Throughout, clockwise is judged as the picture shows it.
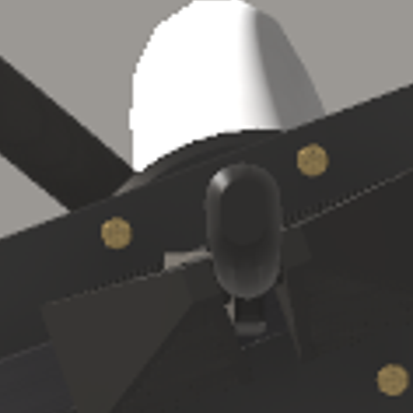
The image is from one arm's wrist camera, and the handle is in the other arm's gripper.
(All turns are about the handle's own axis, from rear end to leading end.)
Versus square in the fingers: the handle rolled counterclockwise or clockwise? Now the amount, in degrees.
Clockwise, 17°
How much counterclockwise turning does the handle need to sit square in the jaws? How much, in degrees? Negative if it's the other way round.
17
